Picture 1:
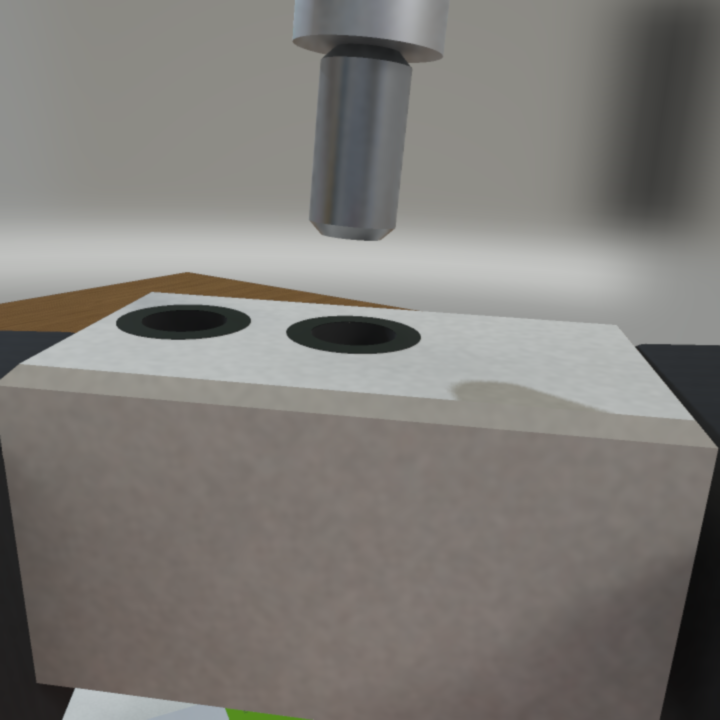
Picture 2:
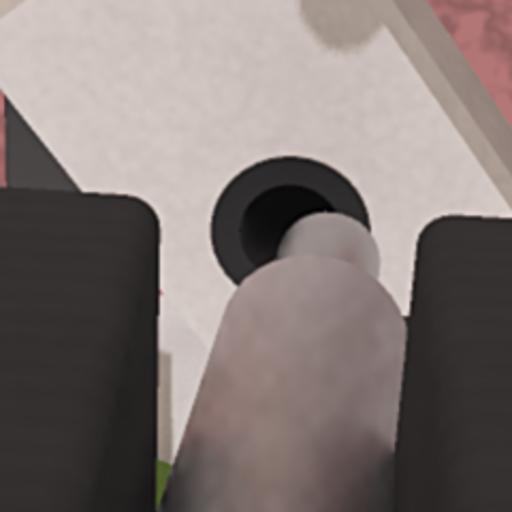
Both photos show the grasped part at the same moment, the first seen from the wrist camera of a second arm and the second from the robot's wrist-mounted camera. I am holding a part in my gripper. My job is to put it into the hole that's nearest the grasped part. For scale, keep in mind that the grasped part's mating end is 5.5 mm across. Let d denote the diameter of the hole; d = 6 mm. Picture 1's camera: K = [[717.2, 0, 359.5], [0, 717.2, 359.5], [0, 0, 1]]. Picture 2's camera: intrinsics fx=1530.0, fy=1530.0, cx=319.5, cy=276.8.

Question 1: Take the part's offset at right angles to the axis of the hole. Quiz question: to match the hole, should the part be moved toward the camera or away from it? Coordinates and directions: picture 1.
Away from it
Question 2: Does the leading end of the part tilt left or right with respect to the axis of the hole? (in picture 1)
left
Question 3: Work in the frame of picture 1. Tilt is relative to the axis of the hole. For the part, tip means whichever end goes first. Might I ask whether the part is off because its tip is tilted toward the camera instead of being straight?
Yes
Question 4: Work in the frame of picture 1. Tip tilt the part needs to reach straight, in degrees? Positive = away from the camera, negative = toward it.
+3°
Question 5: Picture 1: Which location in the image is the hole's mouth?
[353, 333]
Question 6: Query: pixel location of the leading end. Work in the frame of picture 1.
[351, 236]
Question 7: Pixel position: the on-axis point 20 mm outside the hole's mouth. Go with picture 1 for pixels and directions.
[366, 19]
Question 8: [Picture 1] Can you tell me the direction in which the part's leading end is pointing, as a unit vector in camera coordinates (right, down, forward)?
[-0.09, 0.96, 0.26]
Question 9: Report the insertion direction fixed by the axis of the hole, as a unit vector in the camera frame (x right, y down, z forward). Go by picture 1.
[-0.04, 0.95, 0.31]
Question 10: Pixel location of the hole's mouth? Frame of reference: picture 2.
[290, 232]
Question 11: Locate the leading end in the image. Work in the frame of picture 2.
[330, 255]
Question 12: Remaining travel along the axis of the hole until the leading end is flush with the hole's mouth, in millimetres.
7.1 mm
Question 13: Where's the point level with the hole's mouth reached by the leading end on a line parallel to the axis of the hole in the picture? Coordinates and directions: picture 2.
[329, 208]
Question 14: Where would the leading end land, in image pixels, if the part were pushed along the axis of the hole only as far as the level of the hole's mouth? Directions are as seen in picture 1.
[346, 344]
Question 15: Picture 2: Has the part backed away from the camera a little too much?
No
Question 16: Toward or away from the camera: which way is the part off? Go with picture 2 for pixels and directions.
Toward the camera
